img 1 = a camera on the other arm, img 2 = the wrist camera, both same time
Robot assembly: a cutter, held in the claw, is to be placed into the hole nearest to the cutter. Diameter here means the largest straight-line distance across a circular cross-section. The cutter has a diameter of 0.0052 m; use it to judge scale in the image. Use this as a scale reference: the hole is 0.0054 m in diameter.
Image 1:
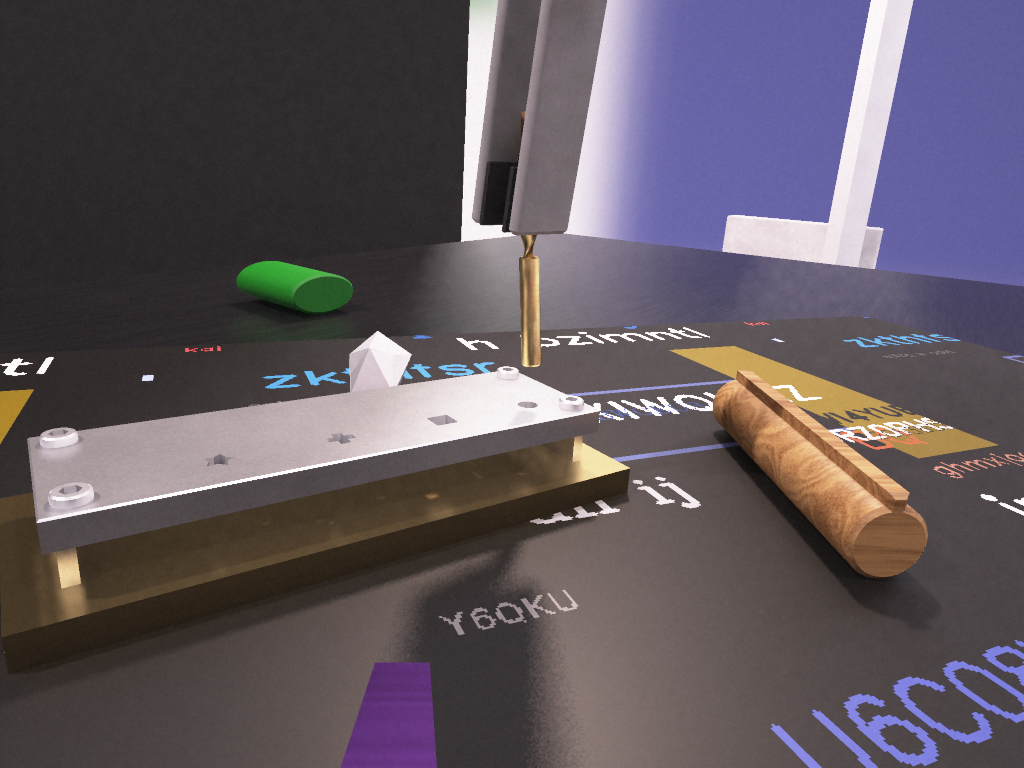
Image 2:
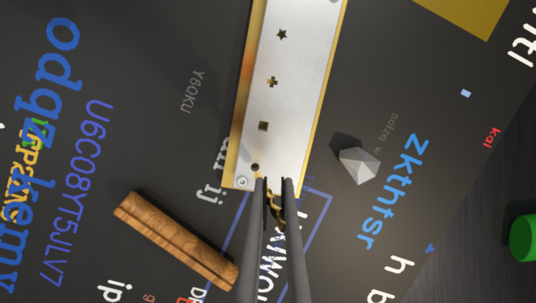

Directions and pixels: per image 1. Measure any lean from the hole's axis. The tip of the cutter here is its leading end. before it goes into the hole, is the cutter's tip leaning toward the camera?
yes
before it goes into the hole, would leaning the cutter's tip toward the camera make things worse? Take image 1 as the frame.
yes
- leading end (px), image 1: x=531, y=365
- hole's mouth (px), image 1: x=527, y=404
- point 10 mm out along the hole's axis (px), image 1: x=530, y=368
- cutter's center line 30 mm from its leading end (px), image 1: x=528, y=249
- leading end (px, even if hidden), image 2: x=257, y=174
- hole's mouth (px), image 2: x=255, y=167
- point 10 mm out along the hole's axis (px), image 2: x=255, y=172
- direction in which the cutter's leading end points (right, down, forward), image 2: [-0.23, -0.26, 0.94]
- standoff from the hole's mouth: 10.5 mm
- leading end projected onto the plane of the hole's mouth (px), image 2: x=256, y=169
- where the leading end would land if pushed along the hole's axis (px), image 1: x=528, y=403
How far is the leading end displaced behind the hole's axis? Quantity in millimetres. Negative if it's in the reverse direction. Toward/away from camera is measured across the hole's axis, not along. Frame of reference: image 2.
1.3
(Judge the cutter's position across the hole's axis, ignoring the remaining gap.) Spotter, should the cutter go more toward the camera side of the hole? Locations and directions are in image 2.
Yes
